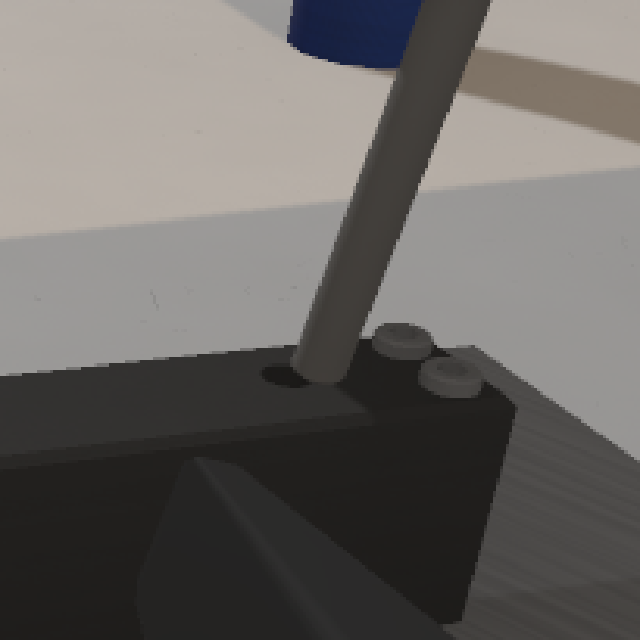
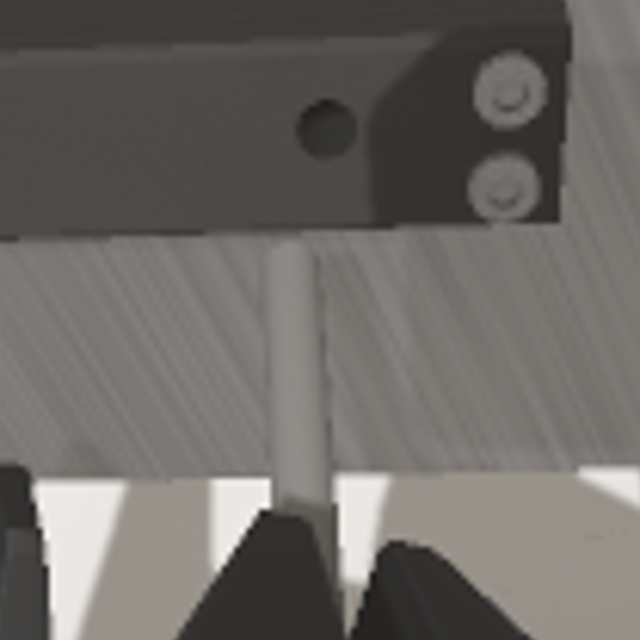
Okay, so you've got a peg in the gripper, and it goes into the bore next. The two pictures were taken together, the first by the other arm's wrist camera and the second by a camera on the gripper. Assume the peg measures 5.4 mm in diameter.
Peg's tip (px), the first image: [316, 371]
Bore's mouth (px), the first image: [287, 376]
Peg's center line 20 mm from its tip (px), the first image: [381, 201]
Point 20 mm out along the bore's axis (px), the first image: [320, 200]
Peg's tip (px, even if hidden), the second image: [290, 262]
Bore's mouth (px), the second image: [326, 129]
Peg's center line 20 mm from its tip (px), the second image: [298, 414]
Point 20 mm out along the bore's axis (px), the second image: [331, 233]
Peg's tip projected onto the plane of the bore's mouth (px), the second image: [290, 233]
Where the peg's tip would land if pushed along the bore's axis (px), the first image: [306, 422]

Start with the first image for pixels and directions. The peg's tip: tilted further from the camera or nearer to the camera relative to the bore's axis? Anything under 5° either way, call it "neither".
Further

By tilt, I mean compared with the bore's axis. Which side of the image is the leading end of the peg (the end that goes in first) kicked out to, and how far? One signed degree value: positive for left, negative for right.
8°

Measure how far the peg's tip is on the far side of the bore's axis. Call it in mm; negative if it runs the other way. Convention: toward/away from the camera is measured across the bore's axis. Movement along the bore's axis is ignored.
-10.4

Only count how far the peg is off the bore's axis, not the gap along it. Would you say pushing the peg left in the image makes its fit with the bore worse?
No

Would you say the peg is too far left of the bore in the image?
No
